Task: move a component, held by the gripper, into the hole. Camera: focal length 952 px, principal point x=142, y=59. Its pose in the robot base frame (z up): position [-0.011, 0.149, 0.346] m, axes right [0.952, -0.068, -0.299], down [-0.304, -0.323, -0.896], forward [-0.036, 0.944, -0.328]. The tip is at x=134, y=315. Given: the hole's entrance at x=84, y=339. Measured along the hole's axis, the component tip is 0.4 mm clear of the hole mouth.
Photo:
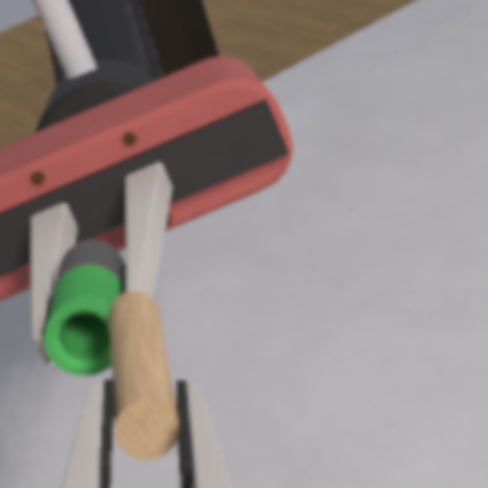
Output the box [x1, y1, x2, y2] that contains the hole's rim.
[58, 314, 109, 363]
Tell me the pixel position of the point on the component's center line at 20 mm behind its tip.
x=139, y=356
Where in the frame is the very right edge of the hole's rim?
x=109, y=340
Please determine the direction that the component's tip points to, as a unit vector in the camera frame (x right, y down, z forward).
[-0.05, -0.15, 0.99]
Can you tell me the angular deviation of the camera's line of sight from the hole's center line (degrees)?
25.0
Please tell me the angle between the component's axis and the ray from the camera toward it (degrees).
23.8
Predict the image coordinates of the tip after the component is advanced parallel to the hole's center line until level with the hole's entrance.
x=134, y=314
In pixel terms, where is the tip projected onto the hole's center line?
x=84, y=339
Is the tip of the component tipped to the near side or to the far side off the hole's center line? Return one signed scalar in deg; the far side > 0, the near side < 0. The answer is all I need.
0.0
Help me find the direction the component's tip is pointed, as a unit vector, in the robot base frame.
[-0.04, 0.98, -0.17]
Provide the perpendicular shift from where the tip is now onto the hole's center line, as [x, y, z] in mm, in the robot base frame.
[-12.3, -0.4, -2.0]
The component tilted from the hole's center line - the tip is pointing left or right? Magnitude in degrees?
2.7 deg left
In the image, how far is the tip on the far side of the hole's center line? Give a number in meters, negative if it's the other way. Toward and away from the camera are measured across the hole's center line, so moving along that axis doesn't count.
-0.0064
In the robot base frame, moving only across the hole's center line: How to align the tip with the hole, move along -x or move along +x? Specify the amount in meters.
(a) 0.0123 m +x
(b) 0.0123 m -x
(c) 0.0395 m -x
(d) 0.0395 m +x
b
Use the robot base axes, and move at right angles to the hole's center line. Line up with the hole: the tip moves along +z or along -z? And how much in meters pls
0.0020 m -z
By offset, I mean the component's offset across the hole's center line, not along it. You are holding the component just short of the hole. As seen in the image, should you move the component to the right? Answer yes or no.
No
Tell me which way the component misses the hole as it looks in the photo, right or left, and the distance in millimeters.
Right, 10.7 millimeters
